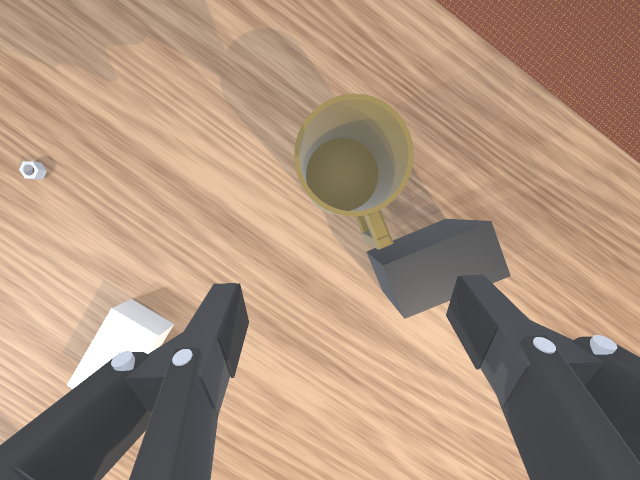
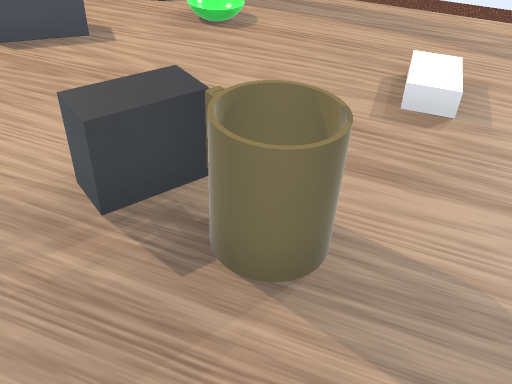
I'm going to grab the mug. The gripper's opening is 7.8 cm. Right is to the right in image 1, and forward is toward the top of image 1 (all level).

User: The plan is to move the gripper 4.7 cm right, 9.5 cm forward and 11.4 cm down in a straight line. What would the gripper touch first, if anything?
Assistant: The mug
